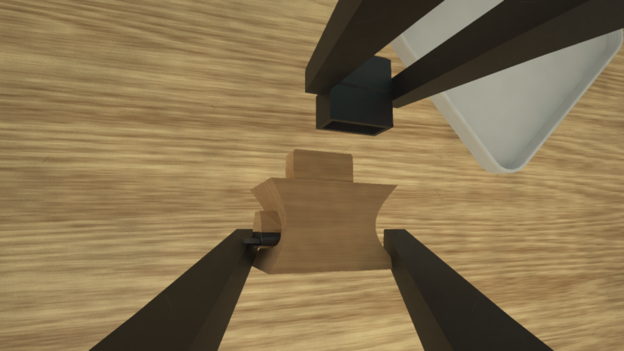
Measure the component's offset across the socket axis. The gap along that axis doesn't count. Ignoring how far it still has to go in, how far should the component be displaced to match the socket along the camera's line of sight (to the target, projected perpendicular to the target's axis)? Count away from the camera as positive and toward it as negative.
+6.4 mm
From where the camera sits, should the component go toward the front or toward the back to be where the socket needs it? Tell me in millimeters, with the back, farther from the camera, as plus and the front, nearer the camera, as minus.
+6.4 mm
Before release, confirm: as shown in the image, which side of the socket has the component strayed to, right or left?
Left
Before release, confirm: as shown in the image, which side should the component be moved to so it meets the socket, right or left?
Right
